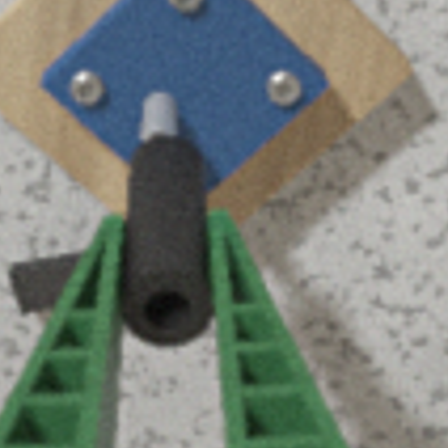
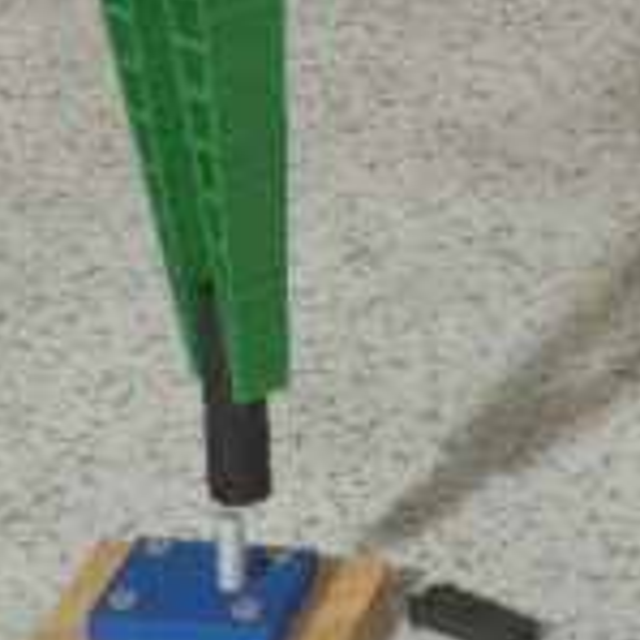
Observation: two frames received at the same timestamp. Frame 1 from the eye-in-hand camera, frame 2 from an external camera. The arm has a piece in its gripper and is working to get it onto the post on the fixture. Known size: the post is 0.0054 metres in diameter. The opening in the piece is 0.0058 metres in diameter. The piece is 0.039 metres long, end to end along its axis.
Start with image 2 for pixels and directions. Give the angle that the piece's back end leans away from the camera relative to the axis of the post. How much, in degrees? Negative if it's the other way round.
0
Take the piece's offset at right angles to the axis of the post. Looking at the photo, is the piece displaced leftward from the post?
No
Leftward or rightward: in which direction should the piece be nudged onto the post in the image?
Leftward
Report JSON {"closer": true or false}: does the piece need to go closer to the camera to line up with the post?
{"closer": true}
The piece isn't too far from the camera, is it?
Yes, it is.
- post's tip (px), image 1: (159, 143)
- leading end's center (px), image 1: (166, 168)
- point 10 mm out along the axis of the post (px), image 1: (158, 172)
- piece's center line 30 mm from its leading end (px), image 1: (167, 272)
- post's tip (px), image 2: (229, 514)
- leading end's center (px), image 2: (240, 494)
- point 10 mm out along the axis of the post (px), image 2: (227, 462)
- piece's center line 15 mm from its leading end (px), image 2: (236, 414)
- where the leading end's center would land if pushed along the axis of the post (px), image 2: (240, 508)
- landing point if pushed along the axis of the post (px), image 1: (166, 160)
